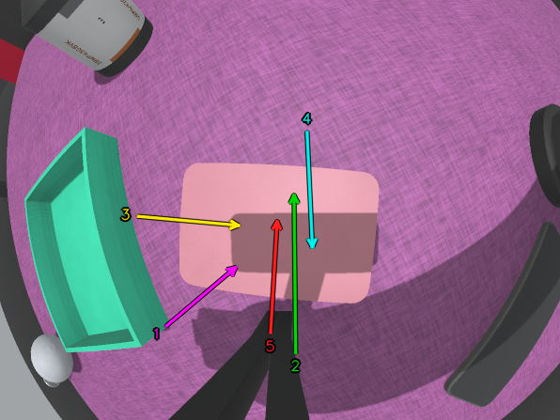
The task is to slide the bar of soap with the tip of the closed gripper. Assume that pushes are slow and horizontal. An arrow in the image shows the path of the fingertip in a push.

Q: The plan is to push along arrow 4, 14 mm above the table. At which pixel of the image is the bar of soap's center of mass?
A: [275, 230]

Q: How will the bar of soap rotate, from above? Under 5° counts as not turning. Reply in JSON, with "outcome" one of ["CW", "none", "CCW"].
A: {"outcome": "CW"}
